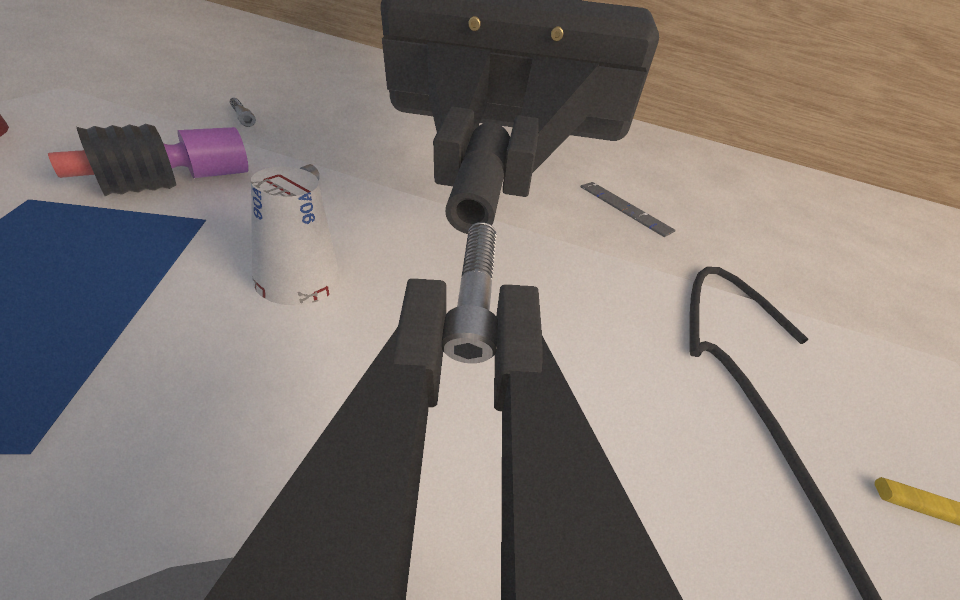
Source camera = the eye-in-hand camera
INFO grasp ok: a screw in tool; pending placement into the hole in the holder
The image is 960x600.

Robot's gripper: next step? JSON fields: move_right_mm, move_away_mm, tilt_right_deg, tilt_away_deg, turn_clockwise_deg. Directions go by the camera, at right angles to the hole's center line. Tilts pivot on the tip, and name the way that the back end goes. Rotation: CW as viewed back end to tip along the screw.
{"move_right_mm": -4.7, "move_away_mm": 0.3, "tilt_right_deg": -5, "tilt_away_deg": -4, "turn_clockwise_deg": 0}

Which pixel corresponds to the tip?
(482,232)

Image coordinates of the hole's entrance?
(469,214)

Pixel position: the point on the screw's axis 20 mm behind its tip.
(475,289)

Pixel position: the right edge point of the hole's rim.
(483,218)

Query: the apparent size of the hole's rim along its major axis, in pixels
29

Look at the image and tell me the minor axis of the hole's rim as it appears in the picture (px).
24

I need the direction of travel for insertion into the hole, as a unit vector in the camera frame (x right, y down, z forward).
[0.15, -0.74, 0.66]

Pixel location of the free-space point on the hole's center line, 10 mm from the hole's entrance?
(463,236)

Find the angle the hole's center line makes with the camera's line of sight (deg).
37

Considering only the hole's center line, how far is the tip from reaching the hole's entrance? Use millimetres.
6.5 mm

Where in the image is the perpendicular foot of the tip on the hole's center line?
(465,228)

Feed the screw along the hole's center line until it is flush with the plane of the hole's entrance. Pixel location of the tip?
(485,218)

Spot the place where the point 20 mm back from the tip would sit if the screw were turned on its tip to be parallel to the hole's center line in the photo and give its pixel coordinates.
(469,283)

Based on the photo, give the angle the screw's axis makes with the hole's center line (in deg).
6
